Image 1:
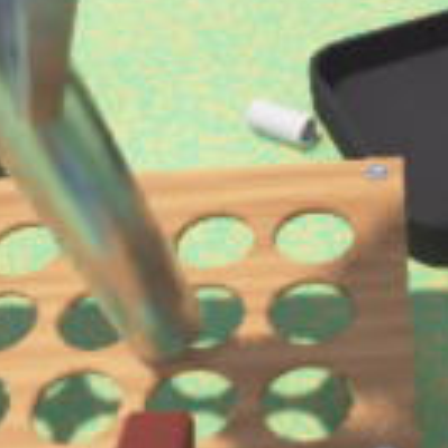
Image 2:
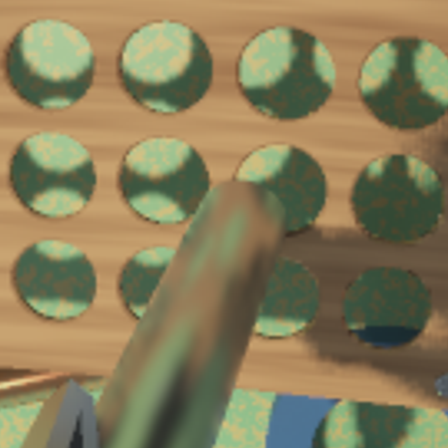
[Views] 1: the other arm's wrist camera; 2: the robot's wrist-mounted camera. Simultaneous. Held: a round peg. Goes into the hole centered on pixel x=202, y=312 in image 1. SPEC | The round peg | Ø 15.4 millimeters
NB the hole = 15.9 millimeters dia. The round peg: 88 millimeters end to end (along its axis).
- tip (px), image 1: [163, 322]
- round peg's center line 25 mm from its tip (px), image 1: [116, 244]
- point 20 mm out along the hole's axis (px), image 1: [182, 236]
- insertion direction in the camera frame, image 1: [0.12, 0.71, 0.70]
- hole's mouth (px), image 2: [280, 190]
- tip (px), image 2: [242, 220]
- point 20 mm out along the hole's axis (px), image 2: [273, 222]
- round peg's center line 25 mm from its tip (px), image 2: [212, 291]
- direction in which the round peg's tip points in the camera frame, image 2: [0.29, -0.60, 0.74]
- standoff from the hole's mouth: 3.3 mm
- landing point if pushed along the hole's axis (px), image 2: [244, 215]
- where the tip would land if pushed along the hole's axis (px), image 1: [167, 334]
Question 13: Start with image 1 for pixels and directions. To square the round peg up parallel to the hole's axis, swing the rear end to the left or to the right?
right
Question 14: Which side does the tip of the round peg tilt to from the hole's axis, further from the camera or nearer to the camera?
further
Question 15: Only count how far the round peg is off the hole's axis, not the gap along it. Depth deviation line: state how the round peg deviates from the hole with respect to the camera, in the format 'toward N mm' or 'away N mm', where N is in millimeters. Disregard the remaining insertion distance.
toward 2.7 mm
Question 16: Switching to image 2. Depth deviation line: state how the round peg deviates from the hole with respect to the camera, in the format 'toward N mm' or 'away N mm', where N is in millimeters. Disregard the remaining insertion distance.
away 6.3 mm
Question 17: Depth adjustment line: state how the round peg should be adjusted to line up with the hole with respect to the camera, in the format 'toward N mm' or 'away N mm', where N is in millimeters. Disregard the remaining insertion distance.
toward 6.3 mm
